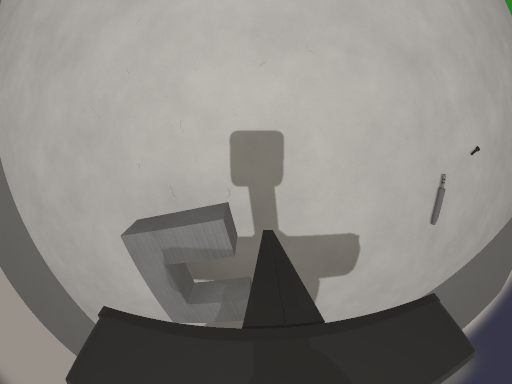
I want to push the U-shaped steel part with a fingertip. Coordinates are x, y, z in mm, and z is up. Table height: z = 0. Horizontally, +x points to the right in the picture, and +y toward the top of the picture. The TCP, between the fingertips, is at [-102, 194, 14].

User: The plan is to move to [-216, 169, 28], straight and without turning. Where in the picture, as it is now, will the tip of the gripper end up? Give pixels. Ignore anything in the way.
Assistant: [119, 264]

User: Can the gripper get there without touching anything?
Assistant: No
